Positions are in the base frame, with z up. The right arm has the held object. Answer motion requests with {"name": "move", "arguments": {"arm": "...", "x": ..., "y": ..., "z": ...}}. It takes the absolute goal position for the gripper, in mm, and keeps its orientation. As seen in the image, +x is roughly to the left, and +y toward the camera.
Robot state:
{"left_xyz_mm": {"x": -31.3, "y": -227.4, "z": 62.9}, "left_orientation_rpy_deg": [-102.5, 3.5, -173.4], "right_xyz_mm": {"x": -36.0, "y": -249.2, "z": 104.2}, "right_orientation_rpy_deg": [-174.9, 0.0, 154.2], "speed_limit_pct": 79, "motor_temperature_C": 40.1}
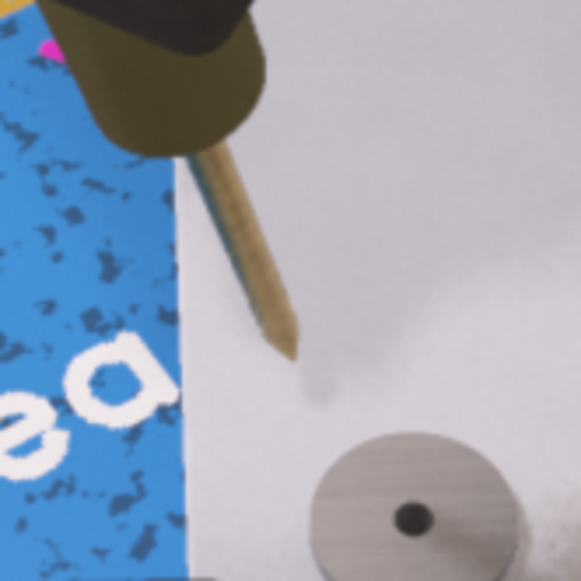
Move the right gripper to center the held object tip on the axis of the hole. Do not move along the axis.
{"name": "move", "arguments": {"arm": "right", "x": -43.8, "y": -246.3, "z": 104.2}}
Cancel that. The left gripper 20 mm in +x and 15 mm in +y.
{"name": "move", "arguments": {"arm": "left", "x": -11.3, "y": -212.4, "z": 62.9}}
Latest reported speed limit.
79%
